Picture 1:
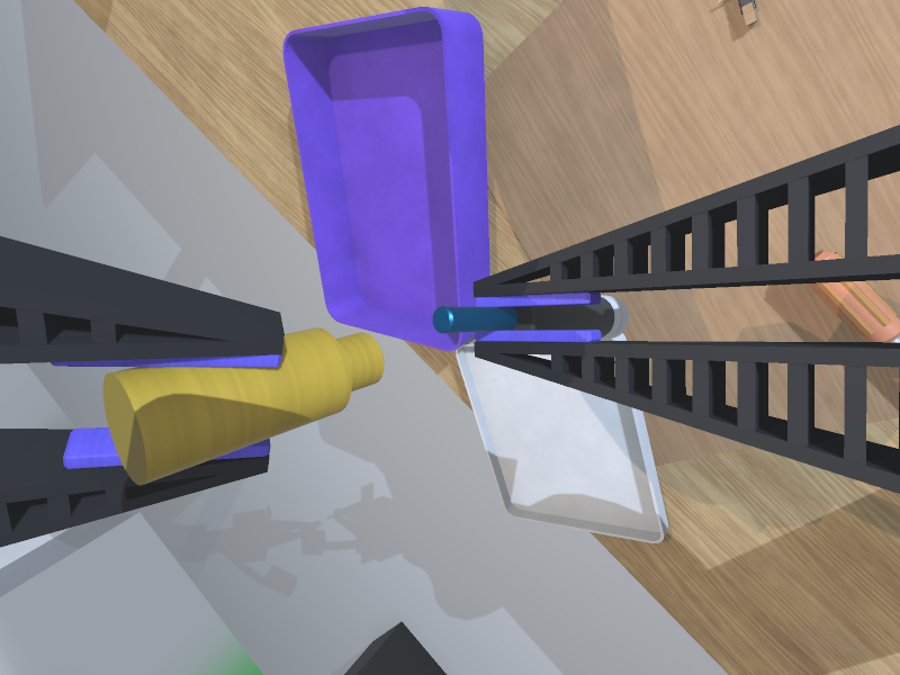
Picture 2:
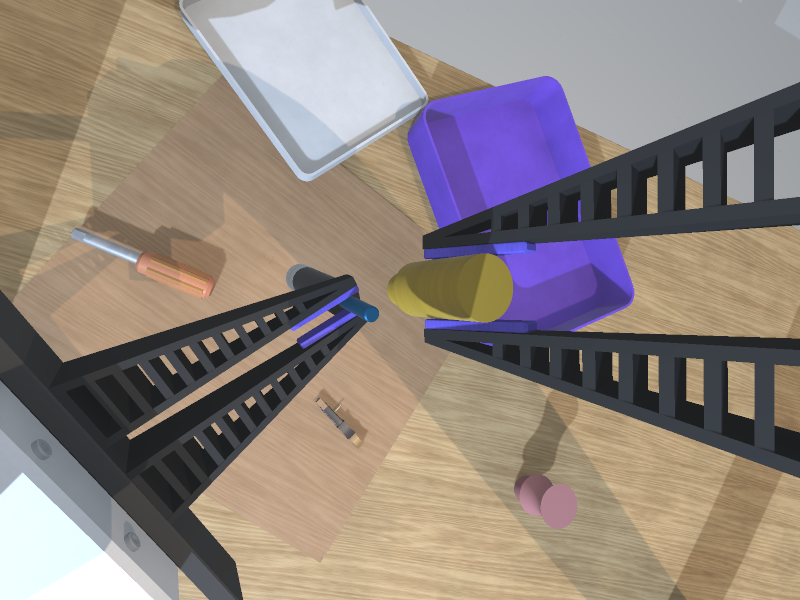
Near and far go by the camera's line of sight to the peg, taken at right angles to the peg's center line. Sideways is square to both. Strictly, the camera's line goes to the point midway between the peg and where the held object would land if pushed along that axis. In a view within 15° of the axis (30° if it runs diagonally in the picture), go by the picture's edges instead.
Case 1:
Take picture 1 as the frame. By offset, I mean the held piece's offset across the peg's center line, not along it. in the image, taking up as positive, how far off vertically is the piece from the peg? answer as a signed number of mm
-6 mm
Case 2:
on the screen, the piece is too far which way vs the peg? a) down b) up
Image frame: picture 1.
a
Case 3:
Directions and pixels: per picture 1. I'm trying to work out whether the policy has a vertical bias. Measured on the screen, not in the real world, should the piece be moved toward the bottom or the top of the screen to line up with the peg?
Top
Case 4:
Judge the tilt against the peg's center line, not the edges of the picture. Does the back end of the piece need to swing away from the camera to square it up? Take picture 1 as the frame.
No
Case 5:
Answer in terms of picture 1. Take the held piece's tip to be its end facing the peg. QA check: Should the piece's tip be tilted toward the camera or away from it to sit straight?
The tip should be tilted 4° away from the camera.
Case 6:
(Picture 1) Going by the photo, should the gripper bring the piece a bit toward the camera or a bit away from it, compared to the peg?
A bit toward the camera, 8 mm.
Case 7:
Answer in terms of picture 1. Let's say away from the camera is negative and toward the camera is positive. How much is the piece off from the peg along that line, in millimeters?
-8 mm
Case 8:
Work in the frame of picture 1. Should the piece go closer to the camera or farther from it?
Closer
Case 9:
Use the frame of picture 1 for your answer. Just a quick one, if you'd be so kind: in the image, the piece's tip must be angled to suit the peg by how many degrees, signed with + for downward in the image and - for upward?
+9°
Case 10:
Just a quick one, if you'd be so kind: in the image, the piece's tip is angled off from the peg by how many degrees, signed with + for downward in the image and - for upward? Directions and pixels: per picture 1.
-9°
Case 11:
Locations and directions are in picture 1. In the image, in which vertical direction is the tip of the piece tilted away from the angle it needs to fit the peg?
Up
